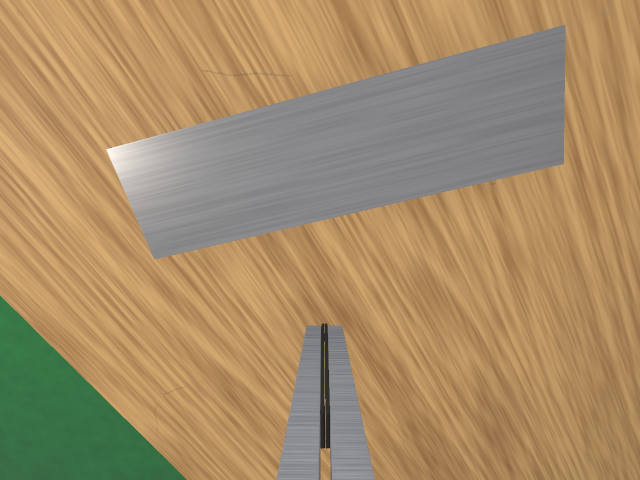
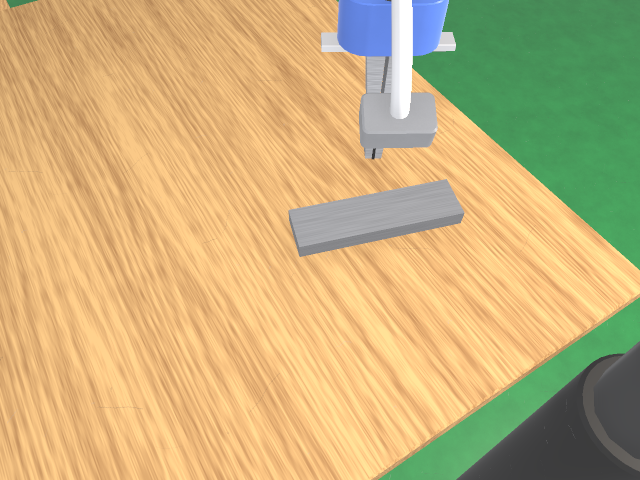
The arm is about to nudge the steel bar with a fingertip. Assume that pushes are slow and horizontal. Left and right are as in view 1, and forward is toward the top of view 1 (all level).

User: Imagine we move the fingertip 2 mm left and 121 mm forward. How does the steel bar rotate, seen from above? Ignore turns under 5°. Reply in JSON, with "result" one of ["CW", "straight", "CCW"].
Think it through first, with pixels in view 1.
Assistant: The push goes from (324, 336) to (321, 22).
In view 1, it goes mostly up.
The center of mass is at (333, 157).
The push's line passes left of the center of mass.
Pushing up, left of the center of mass, turns it clockwise.
Answer: {"result": "CW"}

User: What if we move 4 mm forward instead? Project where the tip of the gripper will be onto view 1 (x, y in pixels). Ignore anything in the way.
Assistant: (324, 328)

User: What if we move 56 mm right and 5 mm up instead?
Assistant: (451, 344)
